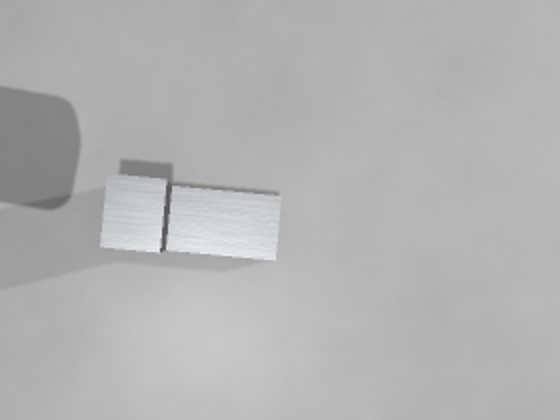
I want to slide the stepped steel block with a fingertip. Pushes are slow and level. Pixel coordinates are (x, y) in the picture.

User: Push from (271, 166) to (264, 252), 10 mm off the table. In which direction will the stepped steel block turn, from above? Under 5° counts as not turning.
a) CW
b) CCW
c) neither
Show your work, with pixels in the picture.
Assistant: In the picture, it goes mostly down.
The center of mass is at (171, 218).
The push's line passes right of the center of mass.
Pushing down, right of the center of mass, turns it clockwise.
Answer: a
